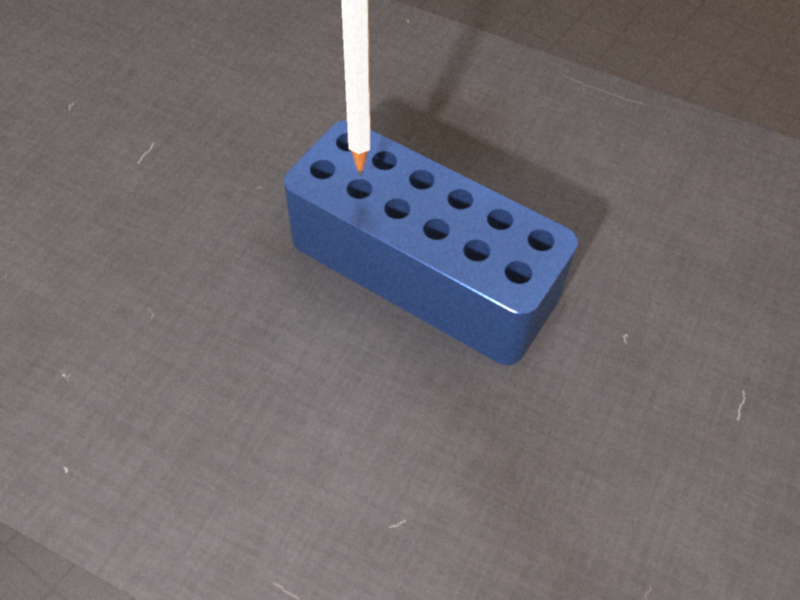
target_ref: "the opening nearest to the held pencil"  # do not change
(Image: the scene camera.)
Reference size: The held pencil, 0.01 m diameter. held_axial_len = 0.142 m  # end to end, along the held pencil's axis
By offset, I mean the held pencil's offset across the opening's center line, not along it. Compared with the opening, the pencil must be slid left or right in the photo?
Left
